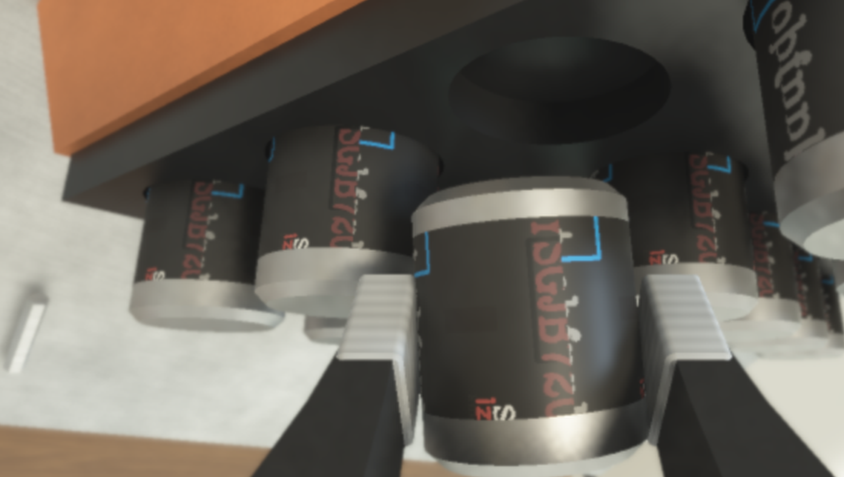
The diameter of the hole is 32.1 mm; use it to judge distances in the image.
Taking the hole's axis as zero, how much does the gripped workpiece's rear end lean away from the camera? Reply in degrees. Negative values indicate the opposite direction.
+9
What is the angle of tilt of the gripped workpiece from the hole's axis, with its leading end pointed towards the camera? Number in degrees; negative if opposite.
+9
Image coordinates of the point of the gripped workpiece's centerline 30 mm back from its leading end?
[534, 414]
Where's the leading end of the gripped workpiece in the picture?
[517, 196]
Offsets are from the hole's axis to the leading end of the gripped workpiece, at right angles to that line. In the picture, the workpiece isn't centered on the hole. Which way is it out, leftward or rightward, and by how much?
Leftward, 6.0 mm
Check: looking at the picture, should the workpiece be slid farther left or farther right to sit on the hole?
Farther right
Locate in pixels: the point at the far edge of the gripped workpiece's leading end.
[520, 210]
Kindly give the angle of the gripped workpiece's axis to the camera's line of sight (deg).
80°
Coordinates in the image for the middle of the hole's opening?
[557, 100]
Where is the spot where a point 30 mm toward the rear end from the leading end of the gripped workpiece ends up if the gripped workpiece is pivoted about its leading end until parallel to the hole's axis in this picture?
[519, 418]
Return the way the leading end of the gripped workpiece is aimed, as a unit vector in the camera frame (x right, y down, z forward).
[-0.07, -0.99, 0.14]
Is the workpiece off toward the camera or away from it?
away
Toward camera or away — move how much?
1.2 mm toward the camera.
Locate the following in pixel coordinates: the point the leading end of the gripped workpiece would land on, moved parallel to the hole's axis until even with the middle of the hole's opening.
[517, 105]
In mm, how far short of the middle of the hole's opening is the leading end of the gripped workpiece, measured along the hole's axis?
14.4 mm
